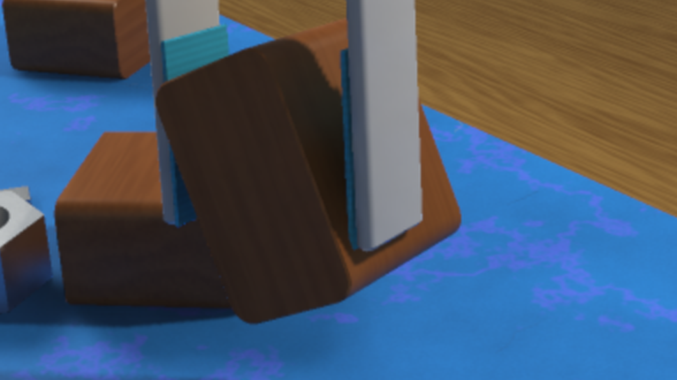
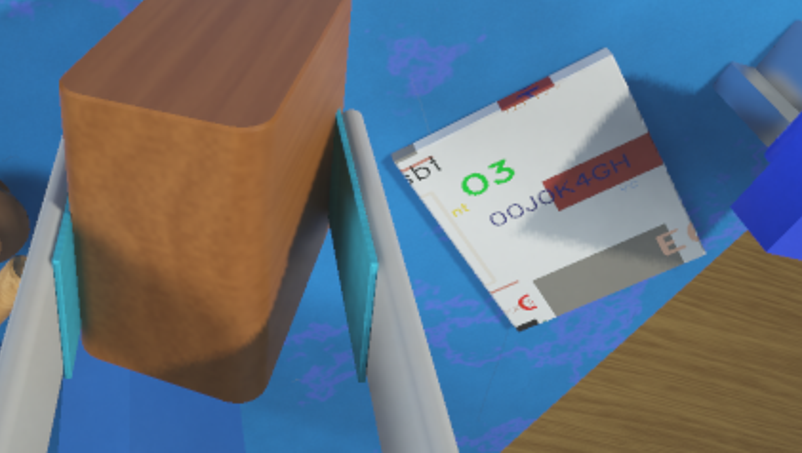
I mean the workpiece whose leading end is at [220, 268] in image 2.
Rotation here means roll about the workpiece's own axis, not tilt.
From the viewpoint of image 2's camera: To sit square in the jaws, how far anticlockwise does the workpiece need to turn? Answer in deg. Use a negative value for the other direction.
21

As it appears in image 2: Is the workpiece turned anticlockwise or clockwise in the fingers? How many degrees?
clockwise, 21°

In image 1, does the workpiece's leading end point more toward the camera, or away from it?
toward

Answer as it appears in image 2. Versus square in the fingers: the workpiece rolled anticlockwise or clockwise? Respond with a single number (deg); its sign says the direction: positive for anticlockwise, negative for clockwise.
-21

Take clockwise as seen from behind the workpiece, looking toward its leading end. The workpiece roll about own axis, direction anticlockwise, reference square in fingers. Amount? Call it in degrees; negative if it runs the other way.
-21
